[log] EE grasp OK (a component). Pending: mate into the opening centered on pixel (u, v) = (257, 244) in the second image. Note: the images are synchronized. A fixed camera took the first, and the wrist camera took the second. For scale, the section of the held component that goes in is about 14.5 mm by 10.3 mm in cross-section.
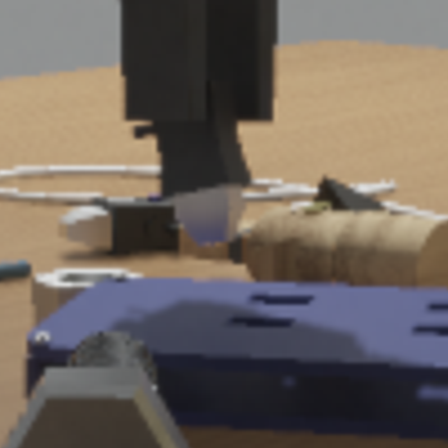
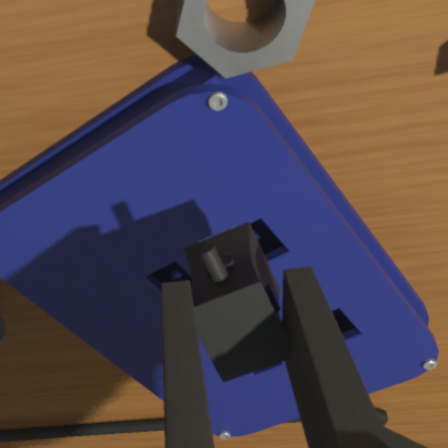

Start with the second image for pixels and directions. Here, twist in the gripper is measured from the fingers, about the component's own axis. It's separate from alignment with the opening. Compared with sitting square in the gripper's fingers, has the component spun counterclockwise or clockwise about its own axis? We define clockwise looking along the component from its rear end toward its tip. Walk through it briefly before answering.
Across its tip, its midline runs from (219, 246) to (238, 239)
Square in the fingers, that would run from (218, 243) to (239, 242)
So it's rolled about 20° counterclockwise
Answer: counterclockwise
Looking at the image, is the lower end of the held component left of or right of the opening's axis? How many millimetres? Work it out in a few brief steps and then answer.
Tip at (229, 242), opening at (257, 244)
Gap along the axis ≈ 13.0 mm
Pushed straight in, it lands at (227, 207)
Its miss has a component of 27.7 px left
Scale that way ≈ 3.88 px/mm
Offset = 27.7 / 3.88 = 7.1 mm
Answer: 7.1 mm left
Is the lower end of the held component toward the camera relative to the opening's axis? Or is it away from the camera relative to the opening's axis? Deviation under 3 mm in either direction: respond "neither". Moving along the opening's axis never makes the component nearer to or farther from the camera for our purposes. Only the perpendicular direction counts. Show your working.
The second image: tip at (229, 242), opening at (257, 244)
The first image: tip at (216, 243), opening at (279, 299)
Let g be the gap along the axis, d the offset away from the second image's camera, and s the offset to the right in the second image
s ≈ -7.1 mm
In the second image it looks -1.1 mm out along the axis: 0.7 g + 0.71 d + 0.02 s = -1.1
In the first image it looks 13.5 mm out along the axis: 0.98 g - 0.12 d + 0.15 s = 13.5
Solving: g = 13.1 mm, d = -14.3 mm
Answer: toward
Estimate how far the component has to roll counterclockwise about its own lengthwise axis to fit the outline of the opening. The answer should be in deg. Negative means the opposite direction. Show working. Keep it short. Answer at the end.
Across its tip, its midline runs from (219, 246) to (238, 239)
Matched to the opening, that would run from (220, 248) to (237, 237)
So it's rolled about 11° clockwise
Answer: 11
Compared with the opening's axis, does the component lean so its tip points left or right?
left
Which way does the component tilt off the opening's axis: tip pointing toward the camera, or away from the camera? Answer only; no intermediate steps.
away
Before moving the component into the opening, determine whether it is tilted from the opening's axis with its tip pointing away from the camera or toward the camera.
away
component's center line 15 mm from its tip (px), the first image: (205, 182)
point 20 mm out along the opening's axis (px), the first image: (280, 218)
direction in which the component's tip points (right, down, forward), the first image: [0.18, 0.98, -0.02]
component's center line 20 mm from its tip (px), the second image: (234, 285)
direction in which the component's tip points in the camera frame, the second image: [0.03, -0.50, 0.86]
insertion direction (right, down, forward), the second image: [0.04, -0.73, 0.68]
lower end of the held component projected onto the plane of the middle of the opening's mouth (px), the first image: (216, 296)
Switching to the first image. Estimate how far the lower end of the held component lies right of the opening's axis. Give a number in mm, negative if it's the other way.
-15.5
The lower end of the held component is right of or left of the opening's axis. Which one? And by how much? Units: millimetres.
15.5 mm left
